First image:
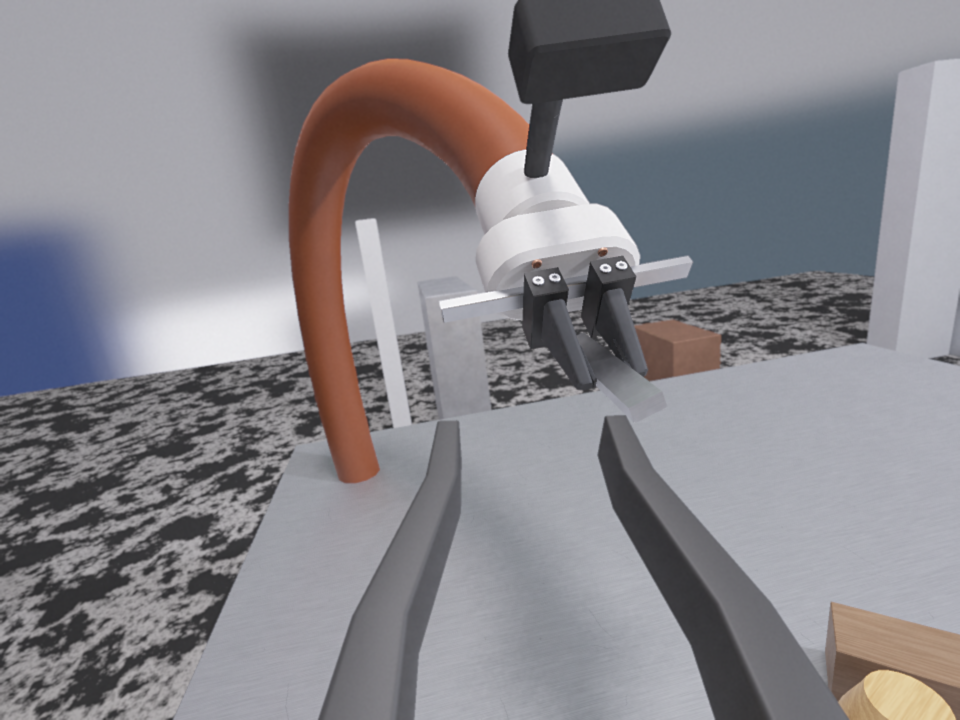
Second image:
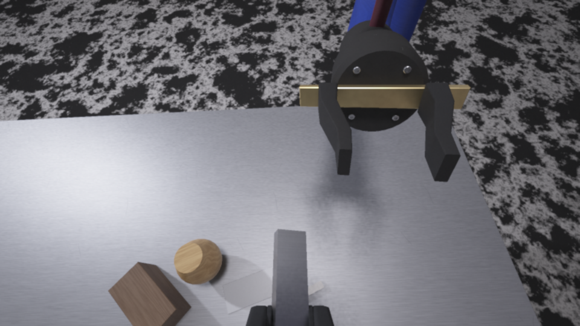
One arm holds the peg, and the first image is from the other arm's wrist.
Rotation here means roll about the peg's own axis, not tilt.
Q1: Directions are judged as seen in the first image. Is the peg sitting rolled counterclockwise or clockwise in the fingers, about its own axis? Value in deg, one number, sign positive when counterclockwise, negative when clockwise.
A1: 17
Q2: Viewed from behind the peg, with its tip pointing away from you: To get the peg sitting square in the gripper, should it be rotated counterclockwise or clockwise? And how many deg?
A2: counterclockwise, 17 degrees
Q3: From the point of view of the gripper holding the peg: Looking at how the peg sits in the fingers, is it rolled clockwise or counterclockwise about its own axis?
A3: clockwise
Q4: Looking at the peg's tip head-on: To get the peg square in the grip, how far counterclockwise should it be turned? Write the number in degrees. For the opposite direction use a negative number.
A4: -17
